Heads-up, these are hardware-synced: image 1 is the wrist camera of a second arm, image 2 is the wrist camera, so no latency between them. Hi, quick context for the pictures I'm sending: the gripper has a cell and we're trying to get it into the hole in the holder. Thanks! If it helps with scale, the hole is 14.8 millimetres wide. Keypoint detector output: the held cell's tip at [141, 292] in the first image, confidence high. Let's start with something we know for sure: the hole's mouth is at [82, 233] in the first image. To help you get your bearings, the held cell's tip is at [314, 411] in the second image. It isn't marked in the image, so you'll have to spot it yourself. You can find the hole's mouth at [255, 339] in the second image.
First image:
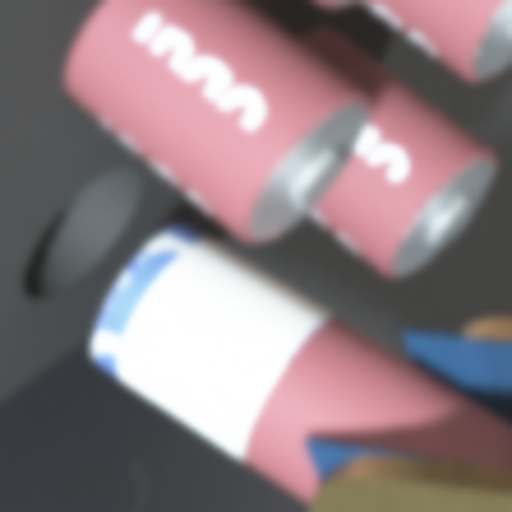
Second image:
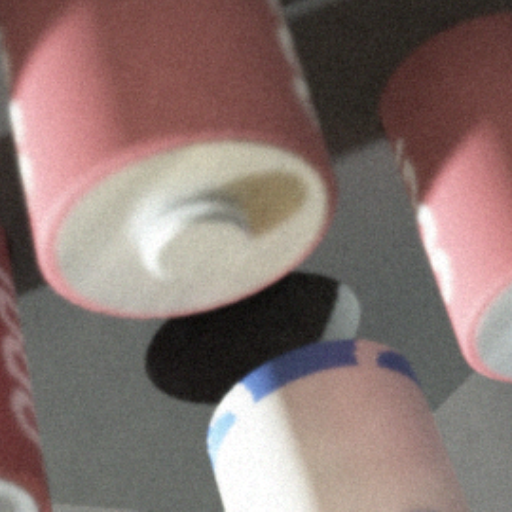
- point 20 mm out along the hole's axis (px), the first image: [251, 381]
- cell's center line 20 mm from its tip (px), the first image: [334, 417]
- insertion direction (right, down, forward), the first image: [-0.64, -0.60, 0.48]
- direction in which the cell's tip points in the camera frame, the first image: [-0.73, -0.49, 0.47]
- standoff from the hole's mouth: 7 mm
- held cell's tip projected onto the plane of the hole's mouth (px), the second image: [292, 335]
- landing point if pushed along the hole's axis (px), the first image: [86, 245]

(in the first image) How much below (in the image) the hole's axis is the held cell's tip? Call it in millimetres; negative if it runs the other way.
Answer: 0

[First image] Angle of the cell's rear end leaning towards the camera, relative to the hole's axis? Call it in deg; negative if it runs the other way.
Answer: -0.8

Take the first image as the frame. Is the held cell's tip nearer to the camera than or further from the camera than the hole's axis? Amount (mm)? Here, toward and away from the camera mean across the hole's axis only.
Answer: further, 3 mm

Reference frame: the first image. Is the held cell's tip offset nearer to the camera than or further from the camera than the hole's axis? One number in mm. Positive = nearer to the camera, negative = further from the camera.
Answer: -3

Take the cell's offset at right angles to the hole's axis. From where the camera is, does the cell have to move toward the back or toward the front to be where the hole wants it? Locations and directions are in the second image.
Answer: front
